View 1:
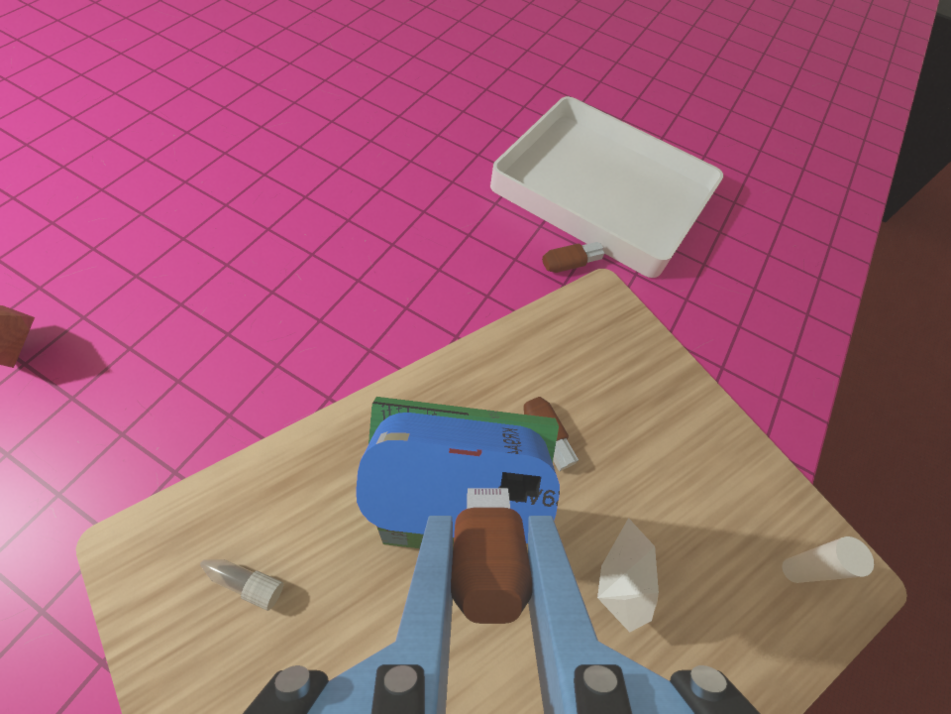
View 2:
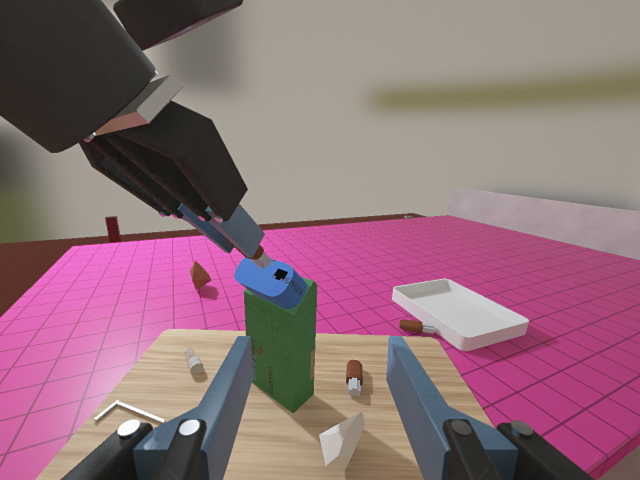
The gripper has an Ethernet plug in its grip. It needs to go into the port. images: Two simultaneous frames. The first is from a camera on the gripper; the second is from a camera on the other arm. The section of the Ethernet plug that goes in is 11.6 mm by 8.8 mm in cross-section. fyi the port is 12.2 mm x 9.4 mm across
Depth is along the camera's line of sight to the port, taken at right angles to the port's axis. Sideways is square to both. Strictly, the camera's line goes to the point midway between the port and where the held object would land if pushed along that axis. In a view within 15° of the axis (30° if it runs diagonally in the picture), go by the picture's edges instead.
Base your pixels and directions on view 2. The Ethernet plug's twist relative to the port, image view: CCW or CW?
CCW

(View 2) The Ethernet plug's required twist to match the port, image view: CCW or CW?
CW

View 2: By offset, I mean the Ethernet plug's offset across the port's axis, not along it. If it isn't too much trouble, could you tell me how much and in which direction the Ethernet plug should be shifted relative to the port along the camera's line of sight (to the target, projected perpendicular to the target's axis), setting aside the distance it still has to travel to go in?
10.3 mm toward the camera

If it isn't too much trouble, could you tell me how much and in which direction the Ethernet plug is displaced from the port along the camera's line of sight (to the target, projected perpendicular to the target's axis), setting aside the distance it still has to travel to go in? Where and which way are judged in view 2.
10.3 mm away from the camera

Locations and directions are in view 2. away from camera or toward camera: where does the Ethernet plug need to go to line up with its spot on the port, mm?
toward camera, 10.3 mm
